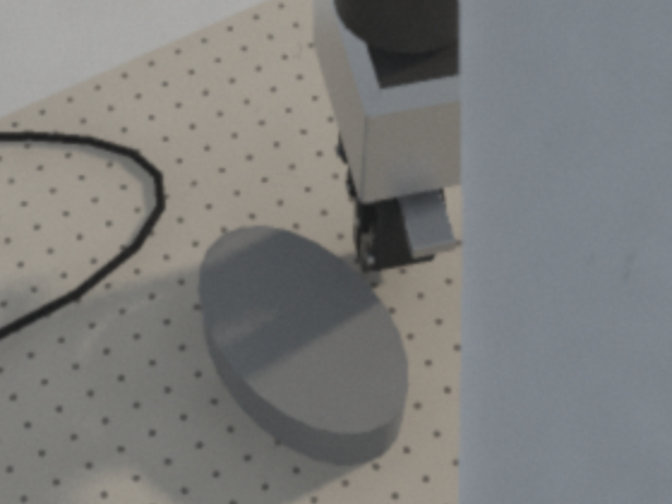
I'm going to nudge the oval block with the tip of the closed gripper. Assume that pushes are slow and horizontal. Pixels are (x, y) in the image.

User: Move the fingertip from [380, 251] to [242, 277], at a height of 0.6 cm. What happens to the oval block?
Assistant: It slides, and turns counterclockwise by about 30° (seen from above).

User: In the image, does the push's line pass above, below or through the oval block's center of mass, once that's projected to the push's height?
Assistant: Above it

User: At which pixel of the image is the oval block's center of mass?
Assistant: [301, 343]

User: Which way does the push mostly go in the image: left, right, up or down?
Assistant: left
